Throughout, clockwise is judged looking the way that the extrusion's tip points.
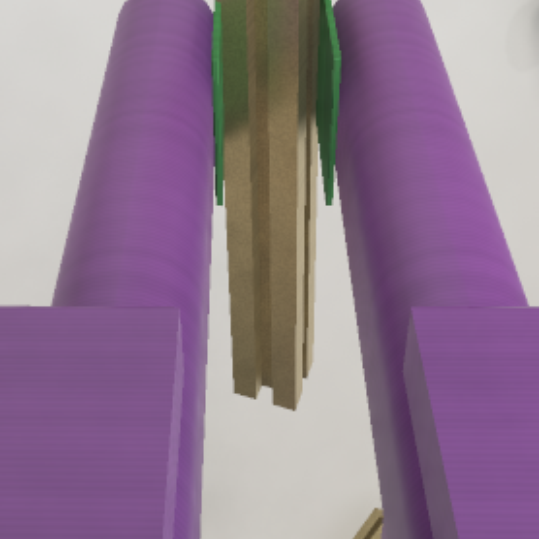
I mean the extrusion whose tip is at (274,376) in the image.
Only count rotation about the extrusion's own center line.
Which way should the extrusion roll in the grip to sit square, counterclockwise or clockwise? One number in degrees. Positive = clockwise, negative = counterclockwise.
-20

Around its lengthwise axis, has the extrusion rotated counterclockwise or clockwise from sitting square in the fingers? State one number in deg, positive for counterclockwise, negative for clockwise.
-20

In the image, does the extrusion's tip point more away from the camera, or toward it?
away
